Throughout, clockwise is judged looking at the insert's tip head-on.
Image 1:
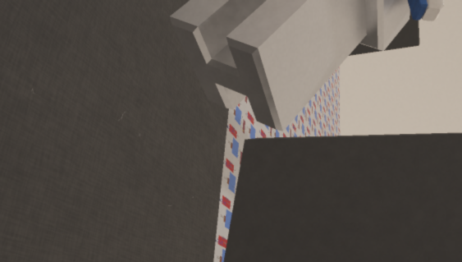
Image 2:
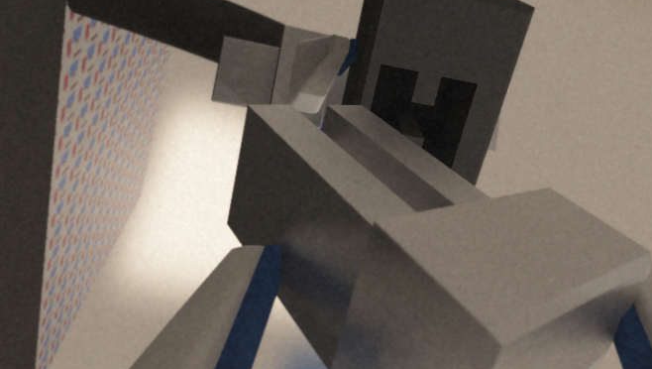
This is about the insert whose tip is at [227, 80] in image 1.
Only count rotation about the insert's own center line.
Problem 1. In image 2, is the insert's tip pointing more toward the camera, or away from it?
Away
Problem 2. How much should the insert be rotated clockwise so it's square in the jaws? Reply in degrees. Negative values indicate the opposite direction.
+22
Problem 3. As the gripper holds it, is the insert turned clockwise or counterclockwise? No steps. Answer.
Counterclockwise
